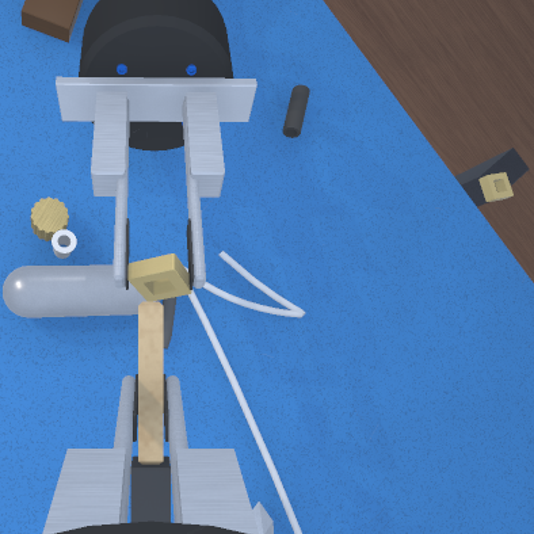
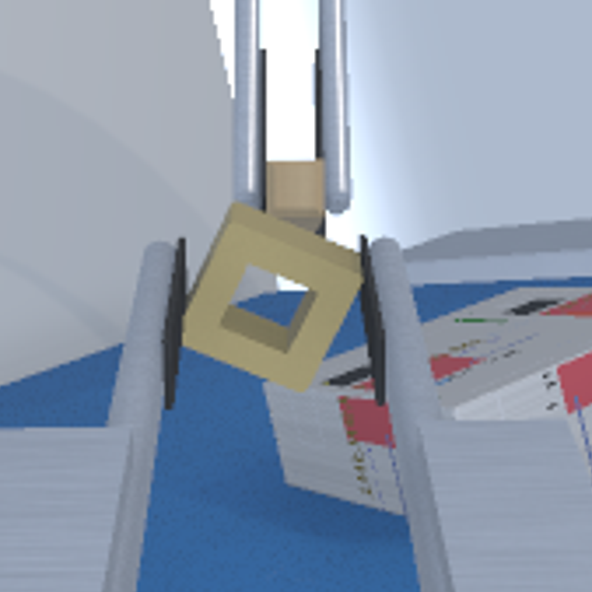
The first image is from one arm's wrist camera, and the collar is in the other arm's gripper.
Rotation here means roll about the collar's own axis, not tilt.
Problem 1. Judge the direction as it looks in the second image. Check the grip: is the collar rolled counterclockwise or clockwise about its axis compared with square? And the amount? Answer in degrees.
Clockwise, 25°

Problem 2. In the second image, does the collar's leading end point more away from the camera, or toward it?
Away

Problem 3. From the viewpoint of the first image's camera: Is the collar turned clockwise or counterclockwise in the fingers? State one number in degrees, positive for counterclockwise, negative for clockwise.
25

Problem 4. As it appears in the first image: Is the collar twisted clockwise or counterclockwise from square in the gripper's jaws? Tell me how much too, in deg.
Counterclockwise, 25°
